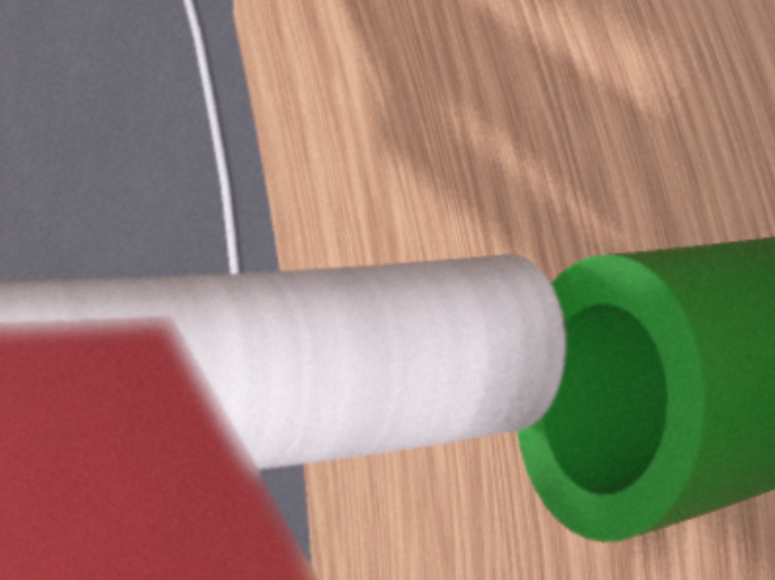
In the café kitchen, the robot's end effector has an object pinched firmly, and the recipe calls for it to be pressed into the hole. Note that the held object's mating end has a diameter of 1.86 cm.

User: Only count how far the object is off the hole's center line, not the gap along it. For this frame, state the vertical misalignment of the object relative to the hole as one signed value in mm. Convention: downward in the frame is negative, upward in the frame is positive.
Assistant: +7.3 mm
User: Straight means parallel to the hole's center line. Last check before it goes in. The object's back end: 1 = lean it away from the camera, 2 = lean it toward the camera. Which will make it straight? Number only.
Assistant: 2
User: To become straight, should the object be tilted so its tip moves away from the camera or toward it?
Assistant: It should be tilted so its tip moves away from the camera.
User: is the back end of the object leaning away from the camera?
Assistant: yes
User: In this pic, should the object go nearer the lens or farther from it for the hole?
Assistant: Nearer
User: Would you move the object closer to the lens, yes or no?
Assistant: Yes
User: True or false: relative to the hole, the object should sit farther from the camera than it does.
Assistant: False
